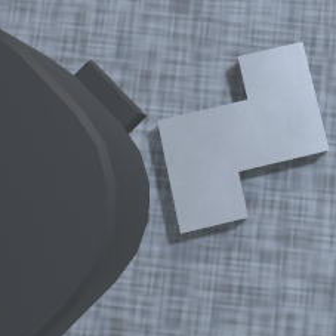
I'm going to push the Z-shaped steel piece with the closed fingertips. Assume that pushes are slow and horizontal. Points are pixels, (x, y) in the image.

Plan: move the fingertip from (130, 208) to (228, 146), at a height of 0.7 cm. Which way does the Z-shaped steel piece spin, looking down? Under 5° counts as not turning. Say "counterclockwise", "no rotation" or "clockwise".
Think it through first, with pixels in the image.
In the image, it goes mostly right.
The center of mass is at (243, 136).
The push's line passes through the center of mass.
Pushing right, through the center of mass, slides it with almost no turn.
Answer: no rotation
